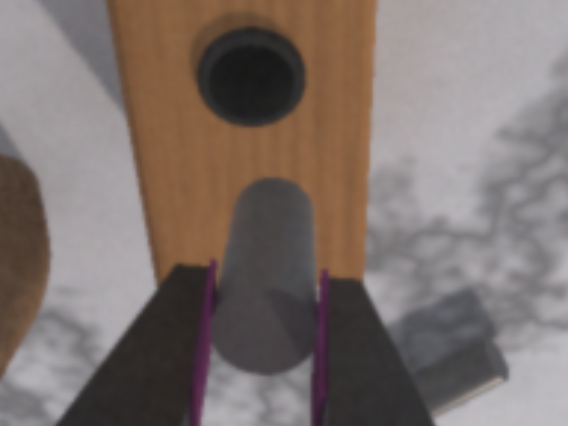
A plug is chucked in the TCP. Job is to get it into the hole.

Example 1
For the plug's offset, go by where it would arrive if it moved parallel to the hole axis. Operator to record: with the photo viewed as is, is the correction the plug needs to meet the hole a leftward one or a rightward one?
Leftward
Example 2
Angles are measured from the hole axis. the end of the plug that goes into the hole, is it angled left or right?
right
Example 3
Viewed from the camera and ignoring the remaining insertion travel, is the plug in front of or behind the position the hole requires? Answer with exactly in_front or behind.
behind
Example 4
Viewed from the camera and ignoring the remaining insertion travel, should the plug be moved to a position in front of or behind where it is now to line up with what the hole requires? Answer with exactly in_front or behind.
in_front
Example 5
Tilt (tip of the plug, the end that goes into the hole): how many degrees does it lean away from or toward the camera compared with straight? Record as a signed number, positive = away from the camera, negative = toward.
11°
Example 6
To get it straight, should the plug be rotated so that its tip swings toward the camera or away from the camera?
Toward the camera
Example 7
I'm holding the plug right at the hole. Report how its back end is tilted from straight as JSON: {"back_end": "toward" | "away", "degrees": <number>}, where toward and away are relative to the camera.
{"back_end": "toward", "degrees": 11}
